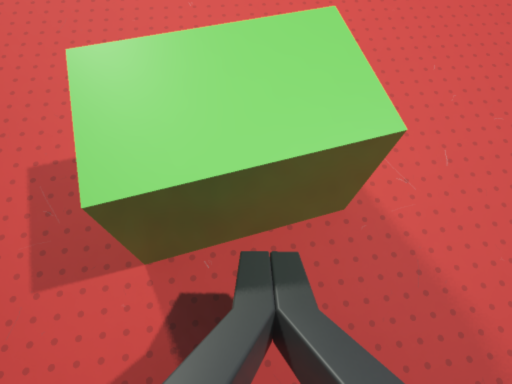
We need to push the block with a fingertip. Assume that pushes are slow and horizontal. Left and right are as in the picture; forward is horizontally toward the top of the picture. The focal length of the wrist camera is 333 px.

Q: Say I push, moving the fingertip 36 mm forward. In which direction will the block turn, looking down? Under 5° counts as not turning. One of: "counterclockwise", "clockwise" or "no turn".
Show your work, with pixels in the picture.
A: The push goes from (268, 268) to (267, 170).
In the picture, it goes mostly up.
The center of mass is at (232, 145).
The push's line passes right of the center of mass.
Pushing up, right of the center of mass, turns it counterclockwise.
Answer: counterclockwise

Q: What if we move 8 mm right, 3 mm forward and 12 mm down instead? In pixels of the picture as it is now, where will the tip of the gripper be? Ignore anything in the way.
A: (286, 267)

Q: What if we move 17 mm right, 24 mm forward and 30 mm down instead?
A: (299, 229)
